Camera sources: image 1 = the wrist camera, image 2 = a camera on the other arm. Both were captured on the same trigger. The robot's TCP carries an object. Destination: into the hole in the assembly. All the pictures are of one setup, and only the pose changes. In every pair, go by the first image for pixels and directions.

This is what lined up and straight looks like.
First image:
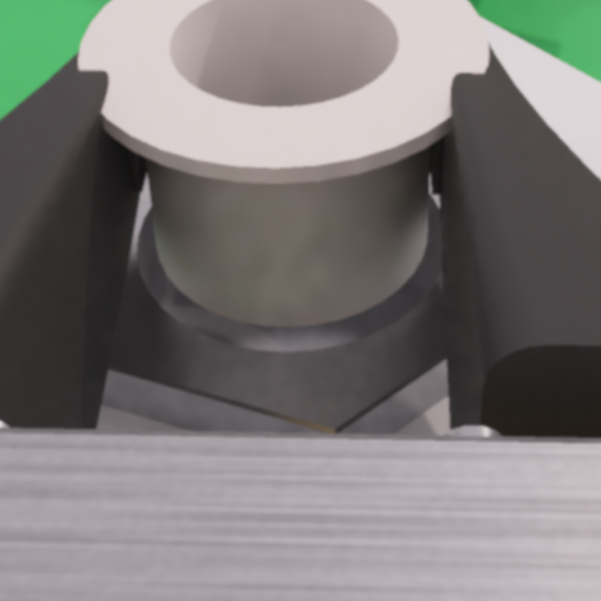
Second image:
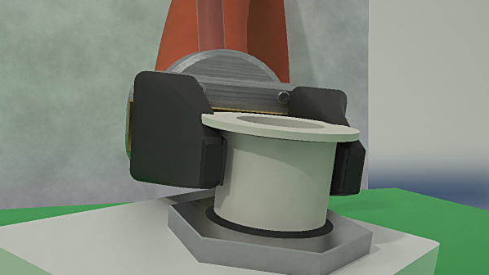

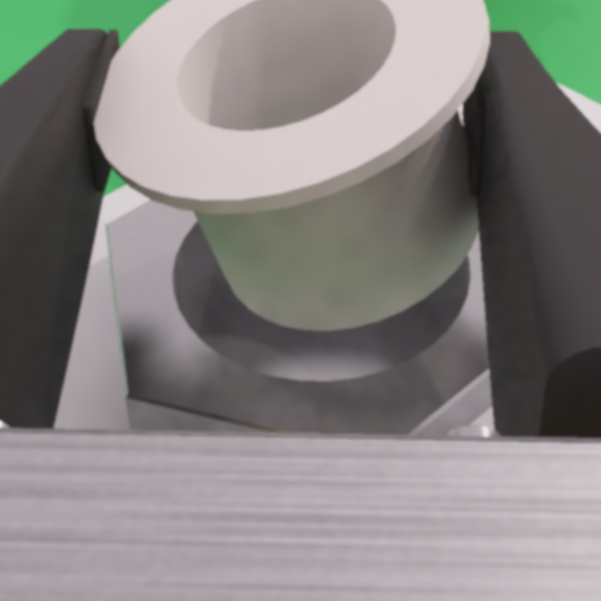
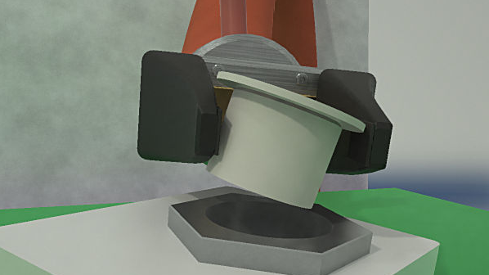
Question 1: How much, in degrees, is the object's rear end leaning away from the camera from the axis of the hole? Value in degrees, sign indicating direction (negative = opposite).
-3

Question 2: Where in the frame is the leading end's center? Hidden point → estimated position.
[350, 222]

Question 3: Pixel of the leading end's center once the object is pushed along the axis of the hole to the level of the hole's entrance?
[350, 273]

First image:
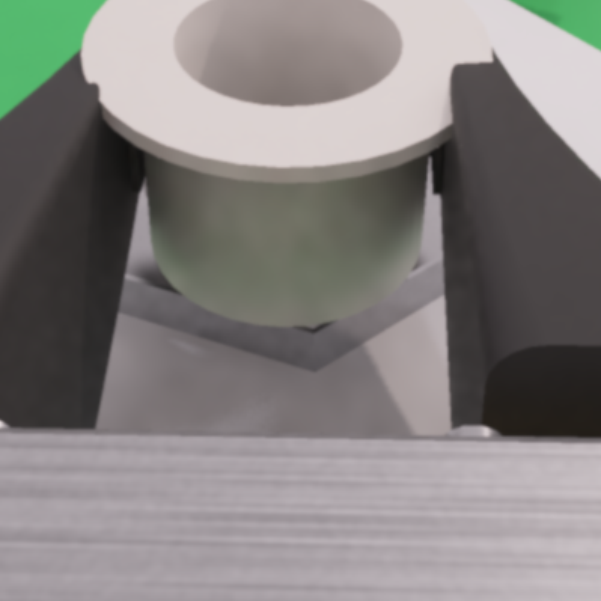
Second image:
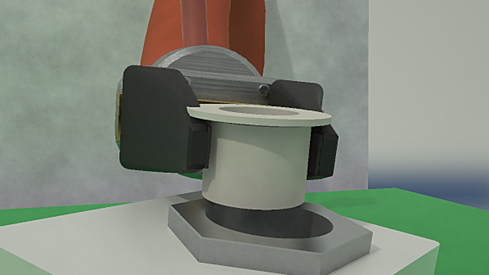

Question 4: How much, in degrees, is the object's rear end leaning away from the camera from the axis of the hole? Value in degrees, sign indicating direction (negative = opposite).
0

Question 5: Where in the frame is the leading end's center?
[287, 227]

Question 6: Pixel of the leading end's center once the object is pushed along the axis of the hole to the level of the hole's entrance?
[287, 244]

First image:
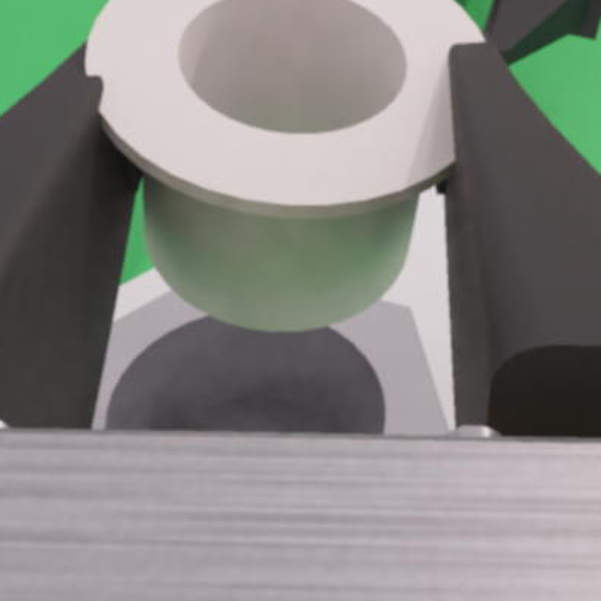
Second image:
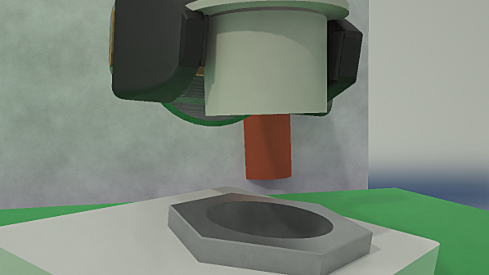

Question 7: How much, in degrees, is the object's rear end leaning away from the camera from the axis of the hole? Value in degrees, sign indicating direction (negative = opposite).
-7

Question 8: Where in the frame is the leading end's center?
[278, 223]

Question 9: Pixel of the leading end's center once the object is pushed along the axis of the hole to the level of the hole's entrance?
[286, 390]

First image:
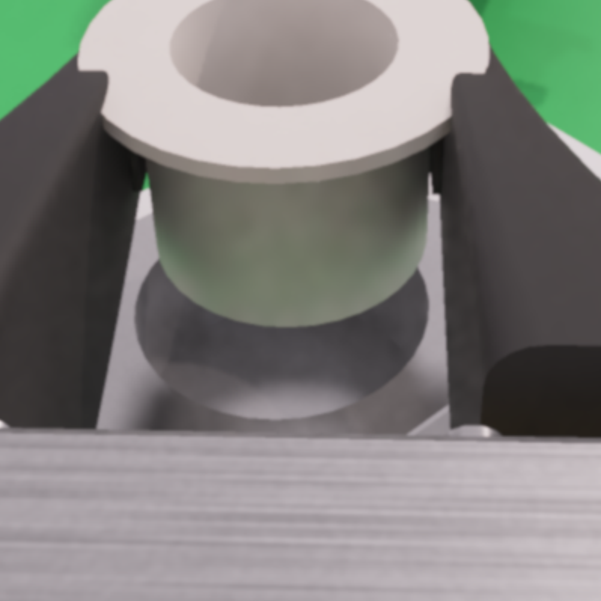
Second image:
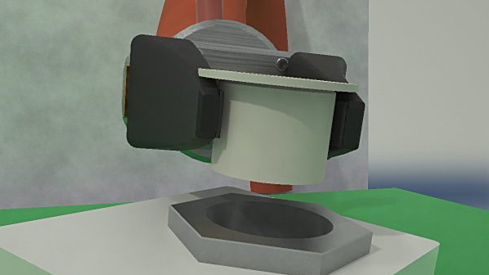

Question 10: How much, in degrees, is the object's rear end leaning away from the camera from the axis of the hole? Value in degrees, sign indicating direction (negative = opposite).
0

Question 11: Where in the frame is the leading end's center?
[292, 227]

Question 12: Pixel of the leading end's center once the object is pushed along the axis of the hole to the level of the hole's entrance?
[295, 307]
